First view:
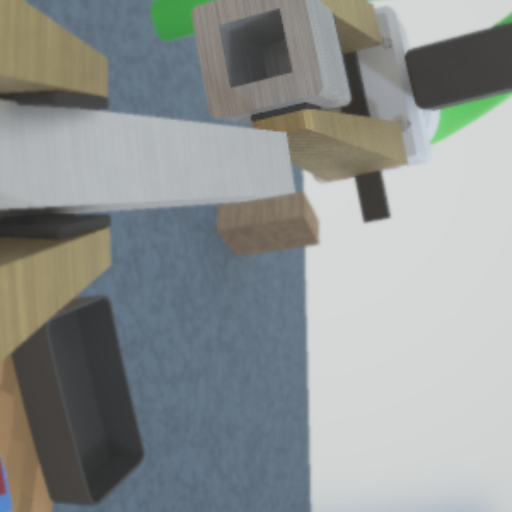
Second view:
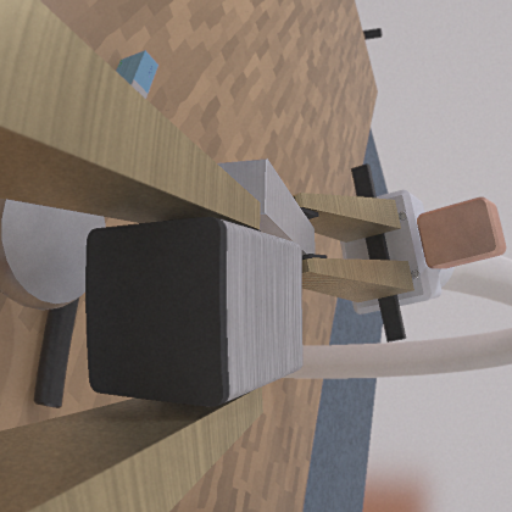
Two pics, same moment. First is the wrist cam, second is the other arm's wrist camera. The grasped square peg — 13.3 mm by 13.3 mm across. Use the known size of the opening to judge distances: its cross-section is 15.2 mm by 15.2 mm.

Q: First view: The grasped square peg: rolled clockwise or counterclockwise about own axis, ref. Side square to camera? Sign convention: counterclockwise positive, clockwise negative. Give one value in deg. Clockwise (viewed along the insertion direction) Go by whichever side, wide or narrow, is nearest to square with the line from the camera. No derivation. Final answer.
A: 10
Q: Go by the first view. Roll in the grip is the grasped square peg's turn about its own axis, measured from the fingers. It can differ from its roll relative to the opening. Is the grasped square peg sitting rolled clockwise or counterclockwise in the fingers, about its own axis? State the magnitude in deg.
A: 10° counterclockwise
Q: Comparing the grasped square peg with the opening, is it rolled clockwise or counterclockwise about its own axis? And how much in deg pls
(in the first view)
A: 2° clockwise
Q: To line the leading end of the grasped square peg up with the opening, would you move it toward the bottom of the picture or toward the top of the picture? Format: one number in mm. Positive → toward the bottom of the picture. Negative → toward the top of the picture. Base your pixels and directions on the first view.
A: -25.8
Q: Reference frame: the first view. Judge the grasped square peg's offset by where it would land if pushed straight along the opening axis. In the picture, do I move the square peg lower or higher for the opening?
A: Move it higher in the picture.
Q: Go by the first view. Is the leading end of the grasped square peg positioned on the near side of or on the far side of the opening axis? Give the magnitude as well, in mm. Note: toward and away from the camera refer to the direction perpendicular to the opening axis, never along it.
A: 8.9 mm to the near side
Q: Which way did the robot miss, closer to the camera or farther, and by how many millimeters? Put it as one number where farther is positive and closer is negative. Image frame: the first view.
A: -8.9 mm
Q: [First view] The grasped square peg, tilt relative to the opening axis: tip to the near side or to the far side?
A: Near side
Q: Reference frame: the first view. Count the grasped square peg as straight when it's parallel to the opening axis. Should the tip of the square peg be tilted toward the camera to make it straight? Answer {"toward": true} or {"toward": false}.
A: {"toward": false}
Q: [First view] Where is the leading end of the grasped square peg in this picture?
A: x=264, y=167
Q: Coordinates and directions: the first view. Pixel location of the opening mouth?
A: x=254, y=48
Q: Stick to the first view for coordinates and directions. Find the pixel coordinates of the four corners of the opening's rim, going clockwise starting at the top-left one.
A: x=218, y=25, x=279, y=8, x=292, y=72, x=230, y=88
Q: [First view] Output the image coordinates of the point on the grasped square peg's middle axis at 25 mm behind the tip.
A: x=201, y=166
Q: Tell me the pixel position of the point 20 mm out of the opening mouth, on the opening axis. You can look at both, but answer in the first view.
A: x=222, y=33
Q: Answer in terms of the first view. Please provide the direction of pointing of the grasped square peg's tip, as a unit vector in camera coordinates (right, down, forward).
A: [0.44, 0.03, 0.90]
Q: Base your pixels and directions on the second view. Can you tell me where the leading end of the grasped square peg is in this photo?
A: x=238, y=187
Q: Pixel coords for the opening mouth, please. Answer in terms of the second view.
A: x=243, y=307
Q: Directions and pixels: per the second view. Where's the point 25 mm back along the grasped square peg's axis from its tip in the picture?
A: x=264, y=212
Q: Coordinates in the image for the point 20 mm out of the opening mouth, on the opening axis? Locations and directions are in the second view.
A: x=278, y=305
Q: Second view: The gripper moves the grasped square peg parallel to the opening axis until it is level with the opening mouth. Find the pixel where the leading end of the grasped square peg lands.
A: x=235, y=186
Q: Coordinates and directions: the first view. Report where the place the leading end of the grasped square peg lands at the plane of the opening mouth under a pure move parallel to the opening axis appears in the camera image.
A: x=267, y=167
